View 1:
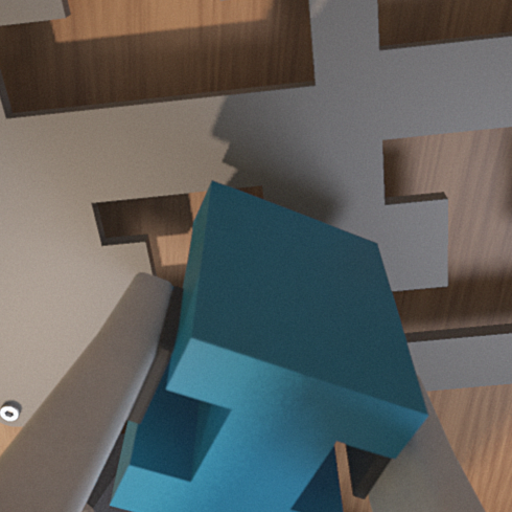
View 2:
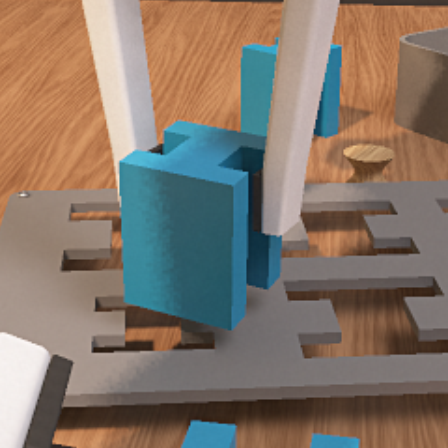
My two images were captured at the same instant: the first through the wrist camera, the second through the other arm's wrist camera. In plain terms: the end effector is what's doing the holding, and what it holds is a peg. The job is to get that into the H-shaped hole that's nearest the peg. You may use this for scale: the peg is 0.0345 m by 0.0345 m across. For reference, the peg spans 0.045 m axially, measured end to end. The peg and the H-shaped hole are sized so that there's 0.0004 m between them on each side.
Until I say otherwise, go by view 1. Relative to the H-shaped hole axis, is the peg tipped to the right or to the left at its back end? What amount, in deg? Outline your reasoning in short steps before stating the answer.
Leading end at [260, 281]
30 mm back along its center line: [261, 389]
If it were straight, that would be at [259, 379]
The difference has a component of 3.3 px to the right
At about 6.21 px/mm, that's 3.3 / 6.21 = 0.5 mm
Its back end leans asin(0.5 / 30) = 1° that way, so its leading end points to the left
Answer: 1° right

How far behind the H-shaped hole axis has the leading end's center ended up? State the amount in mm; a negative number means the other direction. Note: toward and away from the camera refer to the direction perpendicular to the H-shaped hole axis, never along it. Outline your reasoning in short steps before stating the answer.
View 1: leading end at [260, 281], H-shaped hole at [189, 268]
View 2: leading end at [204, 288], H-shaped hole at [152, 321]
Let g be the gap along the axis, d the offset away from view 1's camera, and s the offset to the right in view 1
s ≈ 14.9 mm
In view 1 it looks -0.1 mm out along the axis: 0.51 g + 0.85 d - 0.09 s = -0.1
In view 2 it looks 9.1 mm out along the axis: 0.88 g - 0.46 d - 0.11 s = 9.1
Solving: g = 9.9 mm, d = -4.5 mm
Answer: -4.5

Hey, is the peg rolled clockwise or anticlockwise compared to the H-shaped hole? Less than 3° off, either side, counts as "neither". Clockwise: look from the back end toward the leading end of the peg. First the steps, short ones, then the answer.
Across its leading end, its midline runs from [179, 252] to [337, 308]
Matched to the H-shaped hole, that would run from [175, 289] to [346, 273]
So it's rolled about 30° clockwise
Answer: clockwise

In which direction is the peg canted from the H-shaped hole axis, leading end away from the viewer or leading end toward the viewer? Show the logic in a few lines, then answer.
If it were straight, the peg would be seen about 31° from end-on
It's seen about 35° from end-on
Its back end leans 35 - 31 = 4° away from the viewer, so its leading end points toward the viewer
Answer: toward
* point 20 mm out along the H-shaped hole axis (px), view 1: [179, 322]
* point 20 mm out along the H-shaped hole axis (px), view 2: [150, 261]
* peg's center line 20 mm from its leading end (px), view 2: [204, 229]
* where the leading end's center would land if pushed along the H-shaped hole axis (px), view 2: [204, 318]
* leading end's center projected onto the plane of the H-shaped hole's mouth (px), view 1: [260, 257]

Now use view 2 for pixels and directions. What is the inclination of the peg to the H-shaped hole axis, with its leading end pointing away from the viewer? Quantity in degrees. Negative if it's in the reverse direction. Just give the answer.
4

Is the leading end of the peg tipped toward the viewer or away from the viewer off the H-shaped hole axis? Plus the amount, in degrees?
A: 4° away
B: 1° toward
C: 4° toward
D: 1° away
A

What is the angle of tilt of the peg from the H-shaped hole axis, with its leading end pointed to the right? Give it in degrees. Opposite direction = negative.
0

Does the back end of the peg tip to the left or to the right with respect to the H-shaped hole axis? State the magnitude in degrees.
0°

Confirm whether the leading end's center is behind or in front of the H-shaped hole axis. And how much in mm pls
1.5 mm behind

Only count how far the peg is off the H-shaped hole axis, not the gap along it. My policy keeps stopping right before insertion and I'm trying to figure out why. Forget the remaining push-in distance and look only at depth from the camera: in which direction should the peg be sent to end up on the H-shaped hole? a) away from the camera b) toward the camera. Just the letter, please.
b
